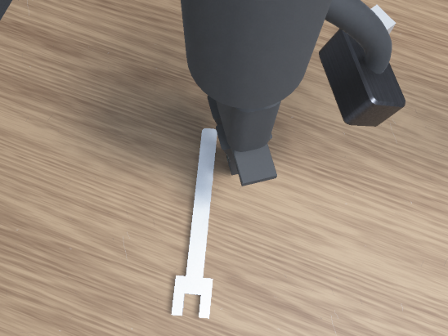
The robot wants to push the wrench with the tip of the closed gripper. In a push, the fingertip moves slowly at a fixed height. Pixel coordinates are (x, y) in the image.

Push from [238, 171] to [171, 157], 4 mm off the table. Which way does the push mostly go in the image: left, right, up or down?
left

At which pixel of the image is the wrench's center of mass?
[199, 227]

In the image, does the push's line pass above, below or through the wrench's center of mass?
Above it

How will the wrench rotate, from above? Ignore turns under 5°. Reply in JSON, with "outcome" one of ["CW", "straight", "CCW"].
{"outcome": "CCW"}
